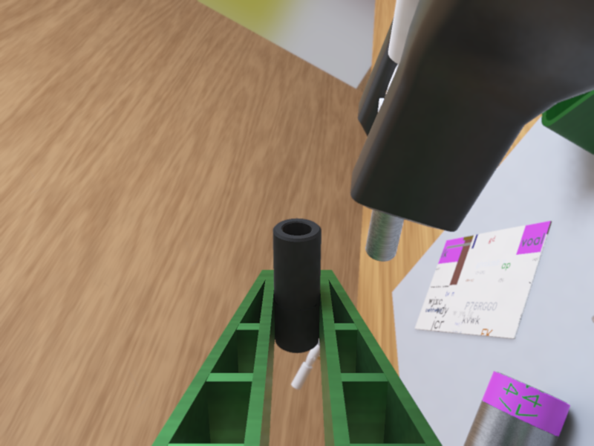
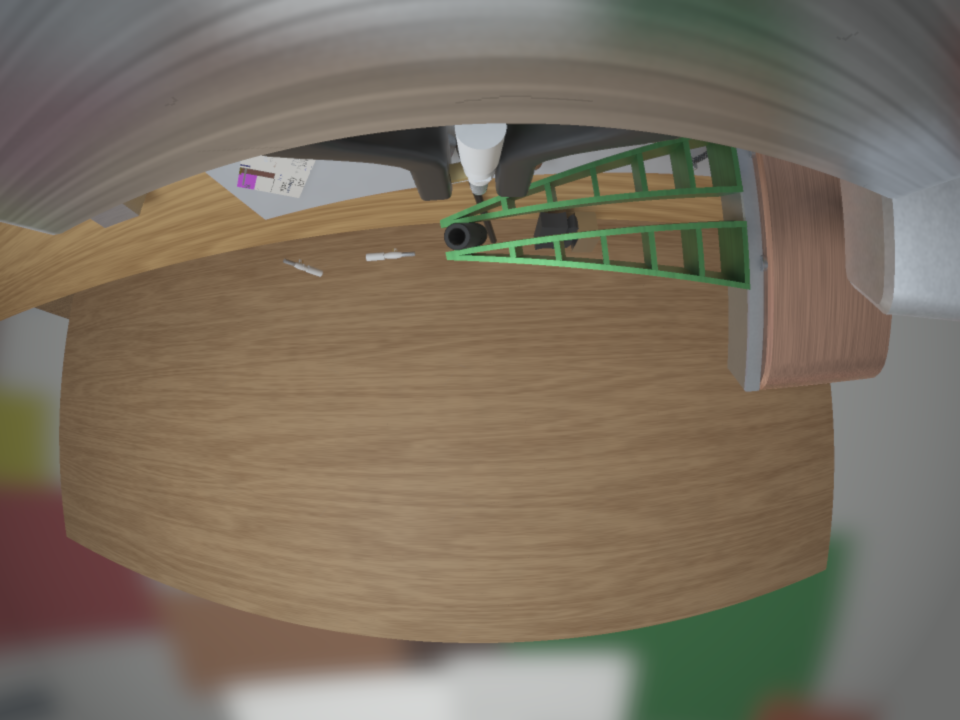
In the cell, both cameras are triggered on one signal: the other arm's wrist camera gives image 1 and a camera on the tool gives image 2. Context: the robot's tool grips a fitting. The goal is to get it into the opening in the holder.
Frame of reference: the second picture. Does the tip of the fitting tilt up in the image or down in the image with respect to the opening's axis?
Down
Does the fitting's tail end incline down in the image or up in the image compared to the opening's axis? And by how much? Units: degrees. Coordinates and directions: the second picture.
Up, 6°
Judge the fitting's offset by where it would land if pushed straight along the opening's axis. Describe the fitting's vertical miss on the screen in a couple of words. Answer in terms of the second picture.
Too far up
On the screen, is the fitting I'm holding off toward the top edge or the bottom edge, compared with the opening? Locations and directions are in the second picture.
top
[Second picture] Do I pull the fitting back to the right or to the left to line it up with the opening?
left
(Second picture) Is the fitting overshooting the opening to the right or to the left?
right
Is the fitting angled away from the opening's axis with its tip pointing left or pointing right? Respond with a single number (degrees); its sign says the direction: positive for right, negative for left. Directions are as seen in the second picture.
-13
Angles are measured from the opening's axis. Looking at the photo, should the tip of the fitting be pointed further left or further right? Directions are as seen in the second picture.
It should be pointed further right.
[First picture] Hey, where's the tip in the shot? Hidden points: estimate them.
(380, 251)
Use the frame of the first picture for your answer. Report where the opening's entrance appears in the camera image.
(297, 228)
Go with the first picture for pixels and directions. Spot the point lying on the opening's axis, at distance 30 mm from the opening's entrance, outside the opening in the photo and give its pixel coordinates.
(297, 48)
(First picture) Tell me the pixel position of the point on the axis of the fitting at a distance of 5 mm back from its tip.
(385, 227)
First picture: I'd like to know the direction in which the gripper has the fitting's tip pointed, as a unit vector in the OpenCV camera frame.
[-0.06, 0.75, 0.66]
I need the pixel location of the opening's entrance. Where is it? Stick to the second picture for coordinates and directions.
(456, 236)
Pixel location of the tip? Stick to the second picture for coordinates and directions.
(479, 187)
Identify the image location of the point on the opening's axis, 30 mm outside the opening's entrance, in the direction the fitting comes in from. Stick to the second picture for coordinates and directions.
(418, 240)
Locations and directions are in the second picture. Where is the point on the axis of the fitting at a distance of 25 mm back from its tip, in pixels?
(479, 166)
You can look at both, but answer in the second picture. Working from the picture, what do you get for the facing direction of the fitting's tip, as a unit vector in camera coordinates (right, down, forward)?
[0.00, -0.24, 0.97]
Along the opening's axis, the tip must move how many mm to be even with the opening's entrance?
1 mm
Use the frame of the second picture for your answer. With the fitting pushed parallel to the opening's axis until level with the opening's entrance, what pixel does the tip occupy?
(479, 187)
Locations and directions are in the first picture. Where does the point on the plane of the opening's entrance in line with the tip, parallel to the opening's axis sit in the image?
(380, 255)
